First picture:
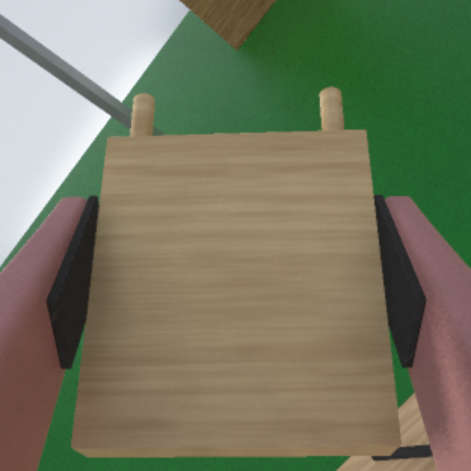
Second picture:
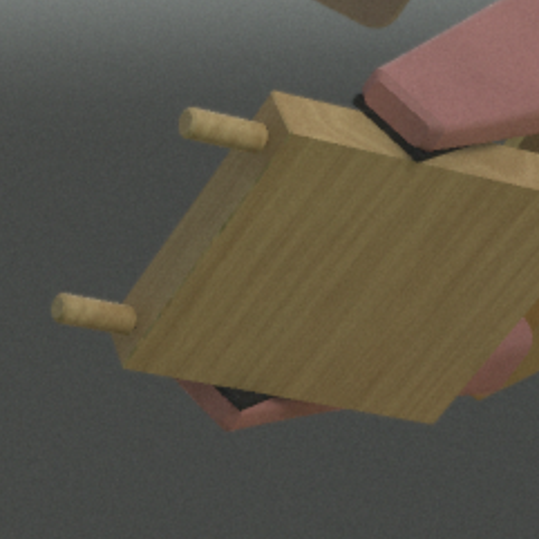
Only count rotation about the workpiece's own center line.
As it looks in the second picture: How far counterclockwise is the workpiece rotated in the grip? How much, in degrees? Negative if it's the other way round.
-3
